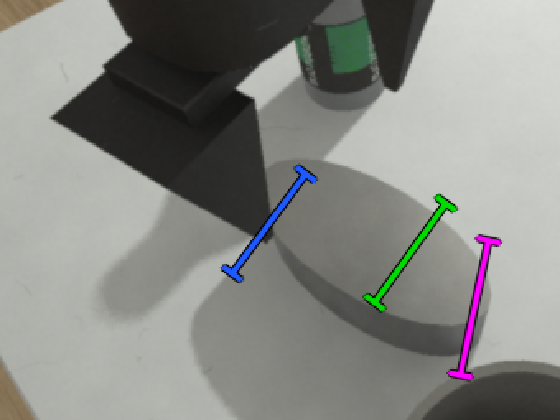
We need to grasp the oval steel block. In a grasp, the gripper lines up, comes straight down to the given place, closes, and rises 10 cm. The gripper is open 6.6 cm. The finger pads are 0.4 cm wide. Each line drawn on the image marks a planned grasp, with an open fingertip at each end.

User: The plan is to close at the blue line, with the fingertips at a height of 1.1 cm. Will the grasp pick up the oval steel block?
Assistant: No.
